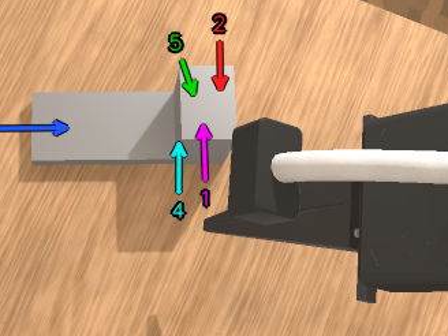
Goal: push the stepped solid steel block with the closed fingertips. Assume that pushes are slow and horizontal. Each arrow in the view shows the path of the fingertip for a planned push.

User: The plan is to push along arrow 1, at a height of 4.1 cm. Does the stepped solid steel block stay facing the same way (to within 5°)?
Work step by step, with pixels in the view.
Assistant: The push goes from (205, 179) to (203, 126).
In the view, it goes mostly up.
The center of mass is at (164, 121). Projected to the push's height, it's at (165, 112).
The push's line passes right of the center of mass.
Pushing up, right of the center of mass, turns it counterclockwise.
Answer: No.
